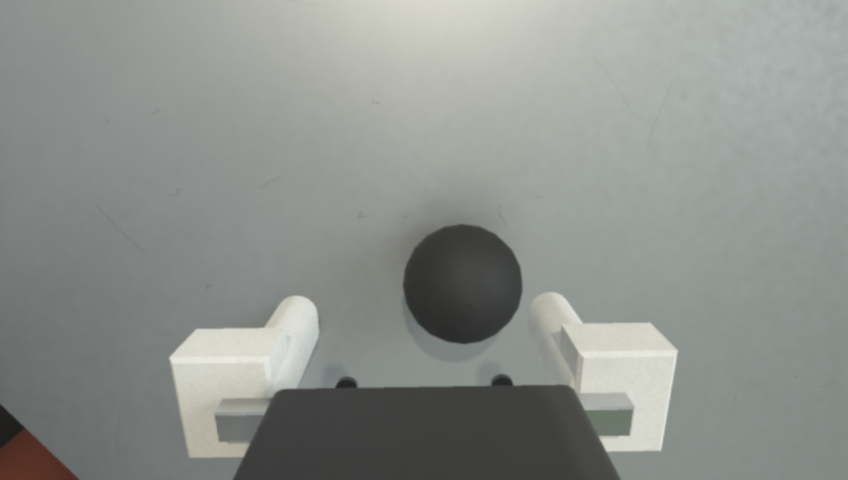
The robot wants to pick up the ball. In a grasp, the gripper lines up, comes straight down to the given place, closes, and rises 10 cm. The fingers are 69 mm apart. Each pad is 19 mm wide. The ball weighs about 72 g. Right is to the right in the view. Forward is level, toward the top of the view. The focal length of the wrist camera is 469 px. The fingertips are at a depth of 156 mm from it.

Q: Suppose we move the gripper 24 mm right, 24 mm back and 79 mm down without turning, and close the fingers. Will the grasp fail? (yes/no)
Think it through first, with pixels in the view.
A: Open fingertips: (401, 291) and (537, 289)
Their height above the table: 36 mm
Way in: clear.
The fingers overlap it by 25 mm from their tips.
Width at the pads: 59 mm
Once gripped, the pads press on it about 10° from head-on.
Weight: about 72 g
Center of mass: (462, 283), 2 mm horizontally from the middle of where it's gripped
The pads can hold that.
Answer: no

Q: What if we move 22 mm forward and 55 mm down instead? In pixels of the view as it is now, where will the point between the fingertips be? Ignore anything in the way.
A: (422, 212)

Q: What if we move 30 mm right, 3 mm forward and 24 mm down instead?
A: (502, 281)

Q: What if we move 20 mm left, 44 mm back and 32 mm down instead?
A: (376, 377)

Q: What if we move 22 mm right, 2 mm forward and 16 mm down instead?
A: (483, 292)
